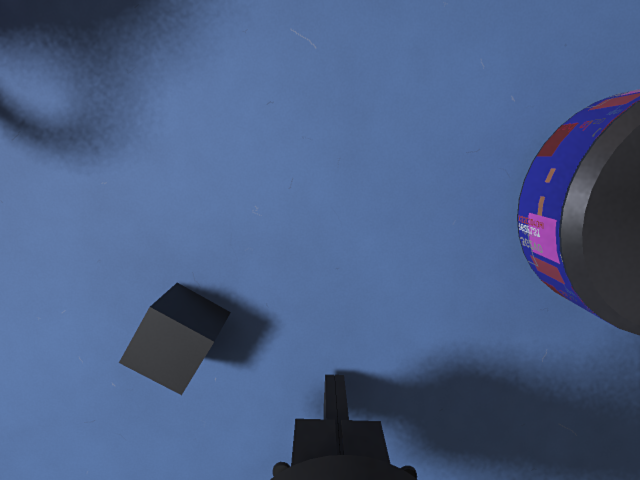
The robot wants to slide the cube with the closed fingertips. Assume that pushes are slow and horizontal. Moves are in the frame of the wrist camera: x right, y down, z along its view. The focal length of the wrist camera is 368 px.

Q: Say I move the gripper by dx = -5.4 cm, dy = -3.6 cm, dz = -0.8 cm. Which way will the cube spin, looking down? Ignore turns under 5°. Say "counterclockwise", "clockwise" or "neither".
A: counterclockwise

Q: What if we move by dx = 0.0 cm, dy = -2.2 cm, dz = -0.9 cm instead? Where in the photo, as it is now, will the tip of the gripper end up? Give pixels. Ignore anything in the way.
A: (334, 348)
